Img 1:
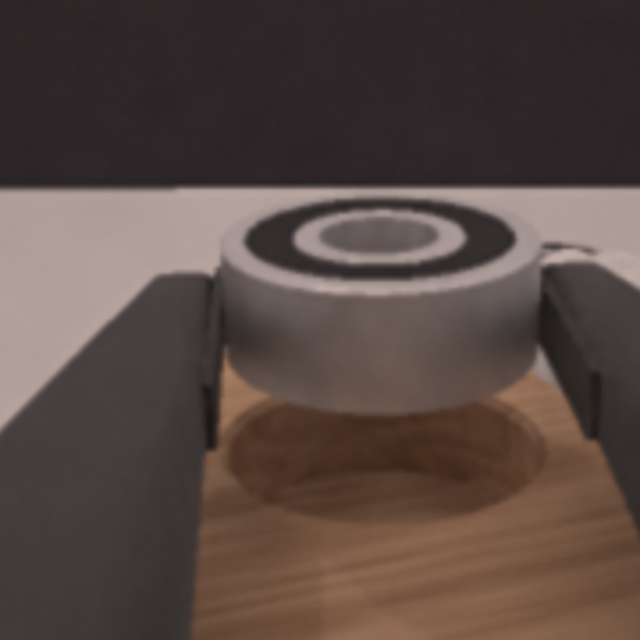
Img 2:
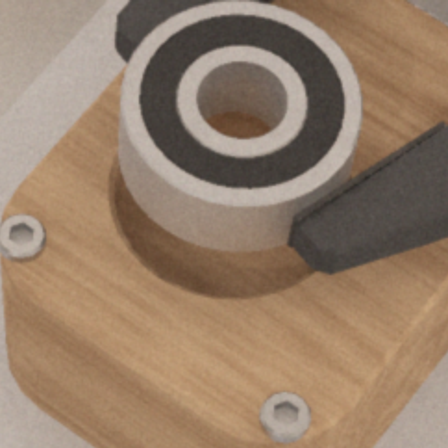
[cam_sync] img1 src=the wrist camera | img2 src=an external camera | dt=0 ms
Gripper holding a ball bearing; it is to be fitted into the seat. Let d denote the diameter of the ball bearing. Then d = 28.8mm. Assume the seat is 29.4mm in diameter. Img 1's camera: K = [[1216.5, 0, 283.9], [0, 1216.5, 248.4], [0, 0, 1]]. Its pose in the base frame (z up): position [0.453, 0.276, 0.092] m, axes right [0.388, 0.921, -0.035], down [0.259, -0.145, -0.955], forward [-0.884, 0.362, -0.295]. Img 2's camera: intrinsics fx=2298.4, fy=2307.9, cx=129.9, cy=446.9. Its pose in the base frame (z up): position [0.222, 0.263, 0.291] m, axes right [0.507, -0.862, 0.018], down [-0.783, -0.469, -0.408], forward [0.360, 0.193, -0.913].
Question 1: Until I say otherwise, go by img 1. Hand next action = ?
It's lined up and straight, so push it straight in.
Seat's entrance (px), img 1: (380, 441)
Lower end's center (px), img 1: (379, 345)
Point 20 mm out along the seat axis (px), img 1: (378, 240)
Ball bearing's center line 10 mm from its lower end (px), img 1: (378, 243)
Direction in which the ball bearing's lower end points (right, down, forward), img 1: [0.03, 0.95, 0.32]
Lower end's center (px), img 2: (235, 149)
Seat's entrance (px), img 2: (230, 190)
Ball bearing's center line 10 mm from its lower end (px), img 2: (241, 103)
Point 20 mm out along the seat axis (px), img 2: (240, 104)
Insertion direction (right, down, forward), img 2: [-0.02, 0.41, 0.91]
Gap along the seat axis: 10 mm
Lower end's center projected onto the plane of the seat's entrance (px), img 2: (230, 190)
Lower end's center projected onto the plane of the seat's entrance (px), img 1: (381, 441)
